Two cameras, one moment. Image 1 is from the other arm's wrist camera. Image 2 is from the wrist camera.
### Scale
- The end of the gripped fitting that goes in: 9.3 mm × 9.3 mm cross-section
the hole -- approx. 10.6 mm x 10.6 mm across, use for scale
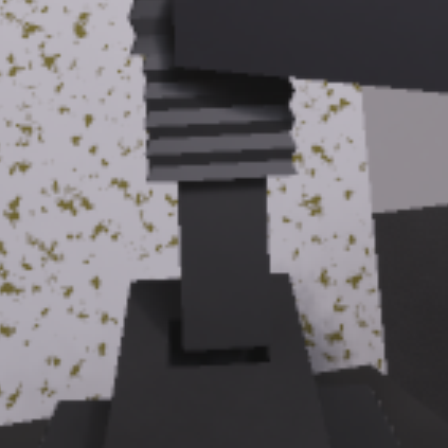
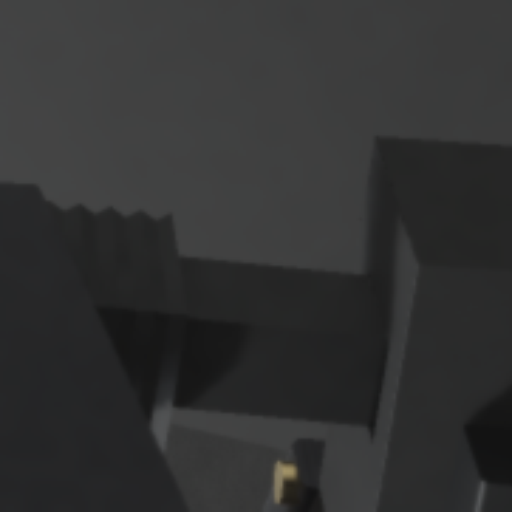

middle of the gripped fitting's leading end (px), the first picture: (225, 330)
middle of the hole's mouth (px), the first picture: (217, 340)
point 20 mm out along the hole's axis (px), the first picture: (210, 155)
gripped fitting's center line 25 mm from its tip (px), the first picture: (217, 100)
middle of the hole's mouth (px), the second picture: (370, 356)
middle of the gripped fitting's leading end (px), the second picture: (370, 349)
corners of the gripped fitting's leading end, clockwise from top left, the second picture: (370, 279), (388, 338), (371, 423), (353, 360)
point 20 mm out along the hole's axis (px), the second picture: (150, 341)
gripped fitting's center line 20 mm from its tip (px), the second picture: (150, 327)
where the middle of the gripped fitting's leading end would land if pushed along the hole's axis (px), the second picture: (374, 350)
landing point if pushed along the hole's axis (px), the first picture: (226, 333)
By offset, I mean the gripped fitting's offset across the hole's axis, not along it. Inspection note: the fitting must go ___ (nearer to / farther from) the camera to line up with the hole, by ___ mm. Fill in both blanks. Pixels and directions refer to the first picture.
Nearer to, 1 mm
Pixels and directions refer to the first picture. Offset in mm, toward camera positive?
-1 mm
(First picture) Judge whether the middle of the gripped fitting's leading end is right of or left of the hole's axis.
right
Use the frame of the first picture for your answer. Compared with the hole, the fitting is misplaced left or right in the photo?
Right
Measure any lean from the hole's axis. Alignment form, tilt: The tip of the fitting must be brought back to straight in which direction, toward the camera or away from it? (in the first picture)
The tip must be brought back 2° away from the camera.
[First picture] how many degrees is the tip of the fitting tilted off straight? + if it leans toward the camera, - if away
+2°
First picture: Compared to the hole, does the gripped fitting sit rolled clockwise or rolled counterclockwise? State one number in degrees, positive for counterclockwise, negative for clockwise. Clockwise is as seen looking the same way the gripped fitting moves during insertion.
1
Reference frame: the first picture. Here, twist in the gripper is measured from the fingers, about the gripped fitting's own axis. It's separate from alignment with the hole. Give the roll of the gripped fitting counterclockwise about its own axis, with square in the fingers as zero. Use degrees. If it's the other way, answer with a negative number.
0
